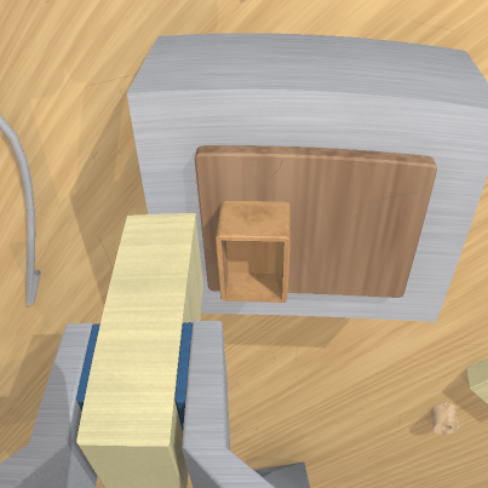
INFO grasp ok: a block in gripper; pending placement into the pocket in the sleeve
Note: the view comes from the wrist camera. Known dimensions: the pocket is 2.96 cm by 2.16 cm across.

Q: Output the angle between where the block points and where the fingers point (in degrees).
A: 0
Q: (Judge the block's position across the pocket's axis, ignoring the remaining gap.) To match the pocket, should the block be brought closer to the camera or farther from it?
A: Farther
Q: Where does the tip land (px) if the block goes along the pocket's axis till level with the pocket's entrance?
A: (183, 183)
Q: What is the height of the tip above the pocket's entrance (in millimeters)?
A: 31.3
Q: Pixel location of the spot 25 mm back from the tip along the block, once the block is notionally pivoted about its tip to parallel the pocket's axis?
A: (152, 318)
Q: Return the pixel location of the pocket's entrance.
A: (253, 271)
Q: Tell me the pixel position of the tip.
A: (167, 249)
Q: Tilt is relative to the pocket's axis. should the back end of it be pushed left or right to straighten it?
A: left
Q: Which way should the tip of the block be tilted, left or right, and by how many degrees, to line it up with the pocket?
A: Right, 2 degrees
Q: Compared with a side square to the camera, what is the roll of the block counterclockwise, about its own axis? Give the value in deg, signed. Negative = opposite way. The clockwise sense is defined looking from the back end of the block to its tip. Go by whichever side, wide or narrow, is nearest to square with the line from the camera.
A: 14
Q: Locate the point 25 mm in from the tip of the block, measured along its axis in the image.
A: (156, 318)
